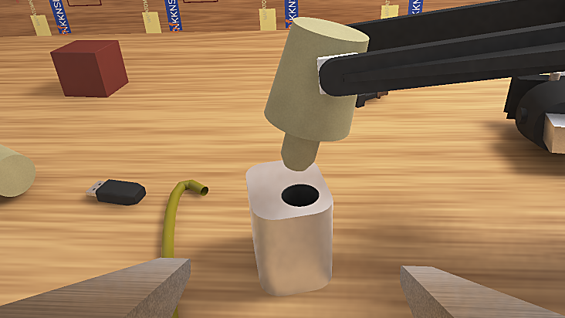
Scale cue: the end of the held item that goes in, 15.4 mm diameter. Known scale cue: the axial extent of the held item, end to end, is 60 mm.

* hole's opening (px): [300, 194]
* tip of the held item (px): [295, 164]
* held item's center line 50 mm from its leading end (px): [324, 55]
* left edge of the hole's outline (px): [281, 195]
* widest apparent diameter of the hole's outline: 37 px
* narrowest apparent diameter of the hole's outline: 22 px
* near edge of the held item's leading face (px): [295, 171]
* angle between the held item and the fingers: 70.7°
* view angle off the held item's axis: 60.4°
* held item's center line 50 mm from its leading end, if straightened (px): [290, 53]
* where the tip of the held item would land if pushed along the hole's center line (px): [296, 201]
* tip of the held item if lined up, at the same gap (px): [298, 158]

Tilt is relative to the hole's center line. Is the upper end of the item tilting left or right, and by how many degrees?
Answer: Right, 14.8 degrees

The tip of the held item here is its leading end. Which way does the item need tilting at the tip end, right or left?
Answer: Right

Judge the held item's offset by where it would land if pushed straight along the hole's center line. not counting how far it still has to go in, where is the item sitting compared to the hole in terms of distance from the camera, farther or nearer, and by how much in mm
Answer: nearer, 5.1 mm

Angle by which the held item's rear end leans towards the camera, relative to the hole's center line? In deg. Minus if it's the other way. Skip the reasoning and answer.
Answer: -1.5

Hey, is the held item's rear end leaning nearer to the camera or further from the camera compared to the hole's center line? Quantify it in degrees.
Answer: further, 1.5°
